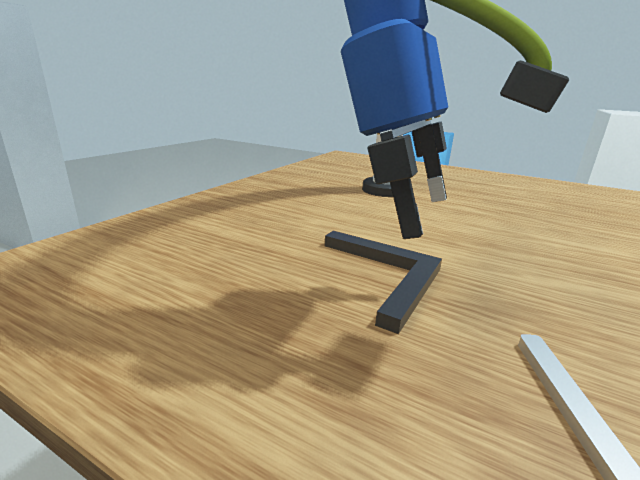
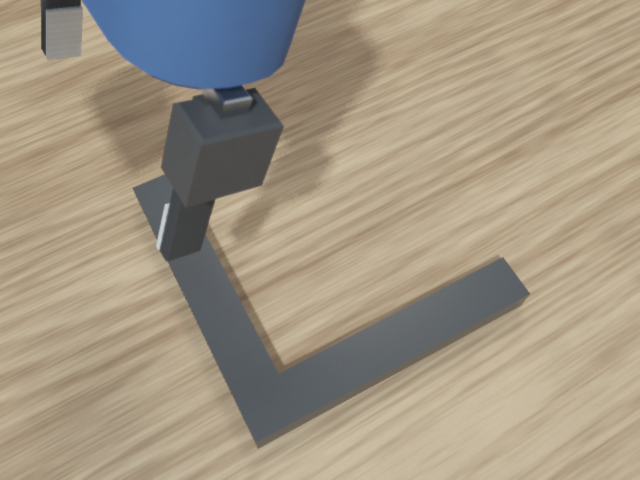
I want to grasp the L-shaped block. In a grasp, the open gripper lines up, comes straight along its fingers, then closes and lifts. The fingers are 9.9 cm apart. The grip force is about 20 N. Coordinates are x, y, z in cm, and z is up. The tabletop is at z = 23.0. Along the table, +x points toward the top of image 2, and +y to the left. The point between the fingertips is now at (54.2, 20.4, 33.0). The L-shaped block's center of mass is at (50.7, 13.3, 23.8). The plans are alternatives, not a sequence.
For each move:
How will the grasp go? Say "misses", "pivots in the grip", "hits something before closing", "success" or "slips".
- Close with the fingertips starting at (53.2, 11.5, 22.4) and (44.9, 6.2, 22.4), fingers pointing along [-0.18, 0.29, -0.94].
hits something before closing
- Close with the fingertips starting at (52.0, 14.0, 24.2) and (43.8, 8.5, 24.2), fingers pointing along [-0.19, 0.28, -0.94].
success
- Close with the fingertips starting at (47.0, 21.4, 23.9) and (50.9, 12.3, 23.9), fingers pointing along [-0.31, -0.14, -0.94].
success
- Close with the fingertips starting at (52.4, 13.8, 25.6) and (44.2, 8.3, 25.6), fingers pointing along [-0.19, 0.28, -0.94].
misses
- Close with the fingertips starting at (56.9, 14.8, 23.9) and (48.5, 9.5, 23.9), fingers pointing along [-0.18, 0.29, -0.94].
hits something before closing
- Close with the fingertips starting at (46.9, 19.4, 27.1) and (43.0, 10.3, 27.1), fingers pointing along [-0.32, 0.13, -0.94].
misses
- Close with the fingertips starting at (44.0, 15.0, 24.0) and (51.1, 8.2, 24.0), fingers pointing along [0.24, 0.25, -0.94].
hits something before closing
